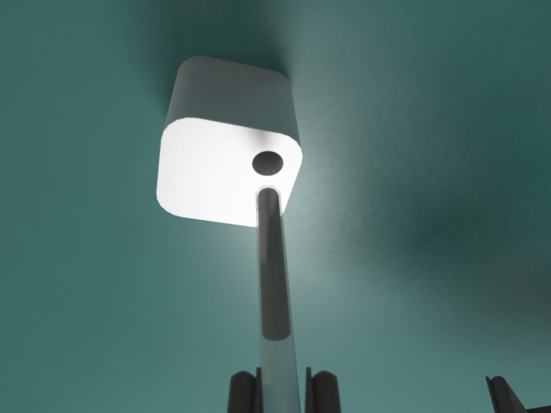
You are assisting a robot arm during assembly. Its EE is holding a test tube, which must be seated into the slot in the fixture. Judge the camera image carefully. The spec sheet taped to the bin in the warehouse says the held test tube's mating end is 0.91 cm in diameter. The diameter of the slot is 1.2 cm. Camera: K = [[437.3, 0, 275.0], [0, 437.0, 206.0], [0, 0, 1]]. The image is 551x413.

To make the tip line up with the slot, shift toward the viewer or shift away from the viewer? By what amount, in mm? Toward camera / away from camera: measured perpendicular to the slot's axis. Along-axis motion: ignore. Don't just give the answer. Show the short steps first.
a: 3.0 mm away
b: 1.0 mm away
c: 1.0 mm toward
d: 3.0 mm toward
Tip at [267, 193], slot at [267, 163]
Gap along the axis ≈ 13.5 mm
Pushed straight in, it lands at [266, 170]
Its miss has a component of 6.2 px away from the viewer
Scale that way ≈ 2.09 px/mm
Offset = 6.2 / 2.09 = 3.0 mm
=> d
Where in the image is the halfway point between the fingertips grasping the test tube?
[283, 389]
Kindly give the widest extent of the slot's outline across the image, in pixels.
32
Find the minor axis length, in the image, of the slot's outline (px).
25
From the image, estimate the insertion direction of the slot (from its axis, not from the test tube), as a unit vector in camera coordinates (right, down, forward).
[-0.05, -0.68, 0.73]
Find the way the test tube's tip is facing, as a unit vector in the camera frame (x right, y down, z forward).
[-0.05, -0.68, 0.73]
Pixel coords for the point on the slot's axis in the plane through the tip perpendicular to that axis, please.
[269, 187]
